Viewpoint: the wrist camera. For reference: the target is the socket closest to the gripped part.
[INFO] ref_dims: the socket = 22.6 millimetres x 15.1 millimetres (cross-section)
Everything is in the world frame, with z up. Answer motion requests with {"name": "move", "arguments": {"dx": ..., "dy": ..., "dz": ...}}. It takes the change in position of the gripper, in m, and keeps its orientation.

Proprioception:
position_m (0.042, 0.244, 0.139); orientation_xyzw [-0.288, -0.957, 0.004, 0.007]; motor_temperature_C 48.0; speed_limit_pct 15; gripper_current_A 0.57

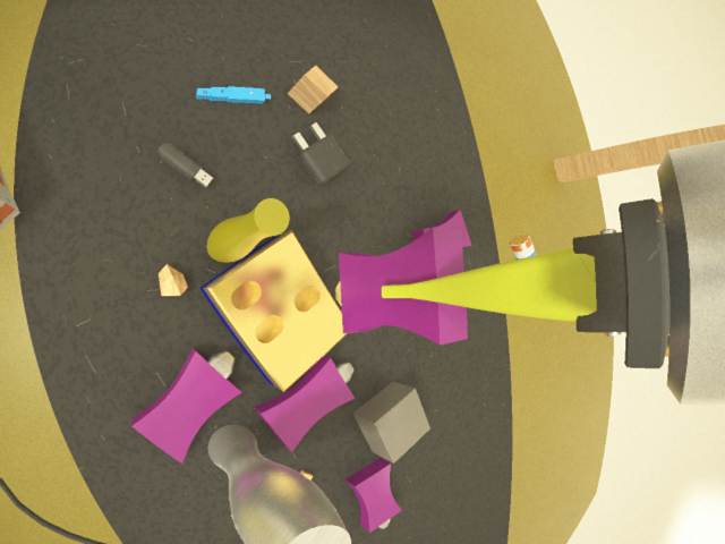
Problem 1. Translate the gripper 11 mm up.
{"name": "move", "arguments": {"dx": 0.000, "dy": 0.000, "dz": 0.011}}

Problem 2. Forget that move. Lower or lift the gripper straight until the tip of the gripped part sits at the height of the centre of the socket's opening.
{"name": "move", "arguments": {"dx": 0.000, "dy": 0.000, "dz": -0.045}}
